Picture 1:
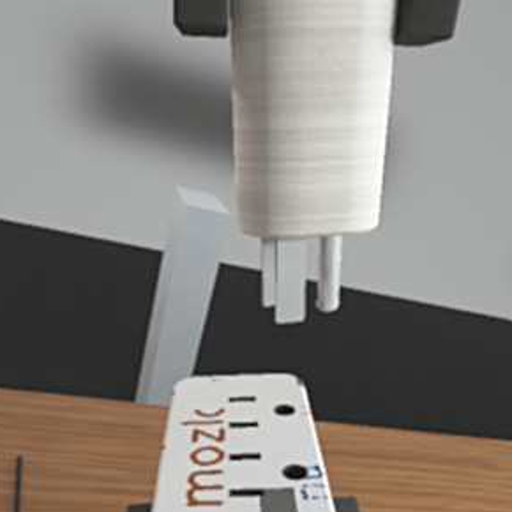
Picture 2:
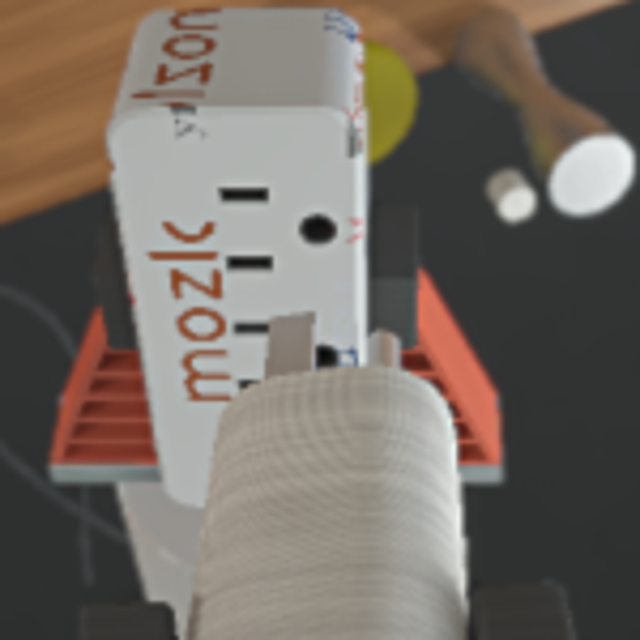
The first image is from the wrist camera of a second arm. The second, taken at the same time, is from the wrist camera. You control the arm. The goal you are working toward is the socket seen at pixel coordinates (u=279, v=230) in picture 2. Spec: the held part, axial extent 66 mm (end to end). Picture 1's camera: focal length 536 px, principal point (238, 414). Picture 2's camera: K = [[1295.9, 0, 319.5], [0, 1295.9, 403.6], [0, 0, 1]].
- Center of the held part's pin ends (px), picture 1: (303, 311)
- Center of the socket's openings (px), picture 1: (262, 410)
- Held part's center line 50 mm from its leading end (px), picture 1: (310, 57)
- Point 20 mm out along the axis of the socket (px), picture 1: (261, 341)
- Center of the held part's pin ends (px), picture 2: (339, 348)
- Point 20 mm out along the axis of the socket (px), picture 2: (272, 312)
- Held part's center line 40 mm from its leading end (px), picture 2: (331, 560)
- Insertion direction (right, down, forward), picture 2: [0.03, -0.69, 0.73]
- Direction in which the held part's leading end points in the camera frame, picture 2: [0.04, -0.64, 0.77]
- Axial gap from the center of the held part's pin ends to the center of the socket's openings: 27.5 mm
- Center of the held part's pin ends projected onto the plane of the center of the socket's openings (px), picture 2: (343, 230)
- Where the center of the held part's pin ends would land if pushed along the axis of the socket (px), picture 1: (299, 410)

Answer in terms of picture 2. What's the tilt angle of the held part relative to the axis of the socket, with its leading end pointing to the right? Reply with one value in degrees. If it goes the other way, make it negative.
0

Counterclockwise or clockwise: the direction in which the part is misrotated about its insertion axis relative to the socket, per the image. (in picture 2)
counterclockwise

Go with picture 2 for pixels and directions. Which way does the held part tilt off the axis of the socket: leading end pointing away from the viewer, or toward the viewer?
Away

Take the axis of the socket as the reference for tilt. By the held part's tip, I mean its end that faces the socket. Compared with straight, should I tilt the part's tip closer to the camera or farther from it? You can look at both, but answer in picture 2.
Closer to the camera.

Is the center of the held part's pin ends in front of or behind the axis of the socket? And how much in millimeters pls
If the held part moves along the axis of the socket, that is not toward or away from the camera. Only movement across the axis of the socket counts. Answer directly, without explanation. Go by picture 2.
In front, 0.6 mm

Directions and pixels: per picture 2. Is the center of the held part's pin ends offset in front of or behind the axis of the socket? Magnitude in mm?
In front, 0.6 mm
